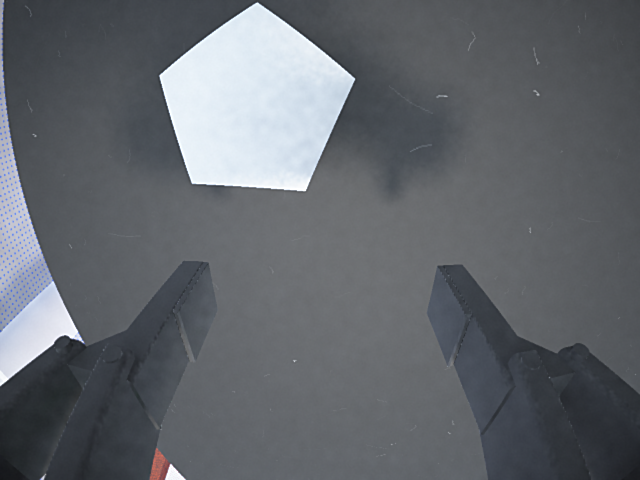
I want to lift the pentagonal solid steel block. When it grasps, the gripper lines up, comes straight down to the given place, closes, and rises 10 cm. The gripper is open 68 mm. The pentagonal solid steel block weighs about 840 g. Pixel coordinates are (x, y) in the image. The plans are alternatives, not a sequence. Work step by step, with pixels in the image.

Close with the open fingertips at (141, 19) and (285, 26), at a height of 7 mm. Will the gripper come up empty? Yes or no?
Way in: a finger hits the pentagonal solid steel block at (273, 14).
Answer: Yes

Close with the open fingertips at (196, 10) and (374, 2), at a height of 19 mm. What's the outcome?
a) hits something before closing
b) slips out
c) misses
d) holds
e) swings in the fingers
Way in: clear.
The fingers overlap it by 18 mm from their tips.
They meet a corner or a slope.
That's too steep for friction to hold.
Answer: b
